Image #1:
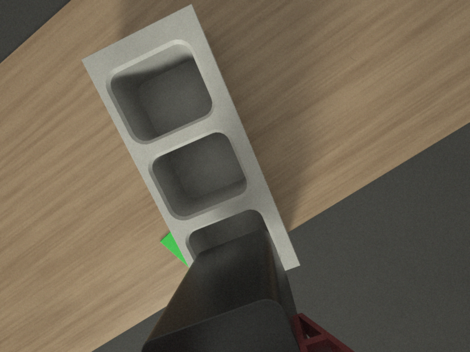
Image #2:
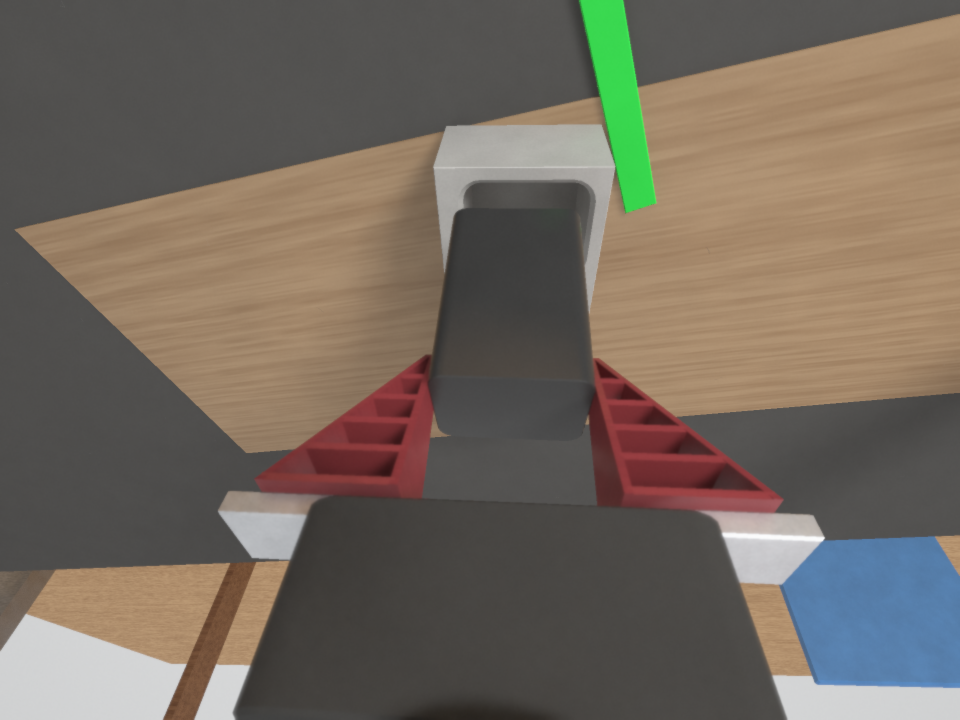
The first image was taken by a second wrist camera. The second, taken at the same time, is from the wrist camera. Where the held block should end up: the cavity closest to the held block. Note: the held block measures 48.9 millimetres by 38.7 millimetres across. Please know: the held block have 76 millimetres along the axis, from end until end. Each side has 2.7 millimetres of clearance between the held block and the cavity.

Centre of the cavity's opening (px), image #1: (233, 249)
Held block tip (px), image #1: (241, 269)
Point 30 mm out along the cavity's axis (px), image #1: (231, 275)
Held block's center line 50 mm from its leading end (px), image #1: (234, 322)
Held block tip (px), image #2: (515, 247)
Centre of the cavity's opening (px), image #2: (524, 232)
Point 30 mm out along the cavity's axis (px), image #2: (525, 271)
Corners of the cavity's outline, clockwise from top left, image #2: (461, 184), (593, 184), (580, 274), (466, 272)
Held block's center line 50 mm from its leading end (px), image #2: (512, 345)
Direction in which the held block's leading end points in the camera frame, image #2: [0.07, -0.82, 0.57]
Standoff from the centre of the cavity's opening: 20 mm
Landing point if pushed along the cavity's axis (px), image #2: (515, 222)
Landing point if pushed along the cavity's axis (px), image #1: (241, 252)
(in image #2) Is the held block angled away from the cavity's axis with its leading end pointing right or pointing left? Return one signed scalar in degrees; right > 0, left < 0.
+0.7
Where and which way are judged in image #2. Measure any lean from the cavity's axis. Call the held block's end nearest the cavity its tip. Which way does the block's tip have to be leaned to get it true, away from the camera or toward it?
Away
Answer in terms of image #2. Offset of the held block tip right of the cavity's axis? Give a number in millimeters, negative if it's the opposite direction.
-4
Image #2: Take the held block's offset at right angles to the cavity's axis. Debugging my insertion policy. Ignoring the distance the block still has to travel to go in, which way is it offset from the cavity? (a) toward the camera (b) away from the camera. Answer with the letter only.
a
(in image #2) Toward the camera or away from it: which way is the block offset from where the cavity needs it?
Toward
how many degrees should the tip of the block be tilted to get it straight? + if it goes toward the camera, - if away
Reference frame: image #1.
+8.5°
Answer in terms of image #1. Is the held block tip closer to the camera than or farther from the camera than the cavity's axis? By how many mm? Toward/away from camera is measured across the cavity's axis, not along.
Farther, 2 mm
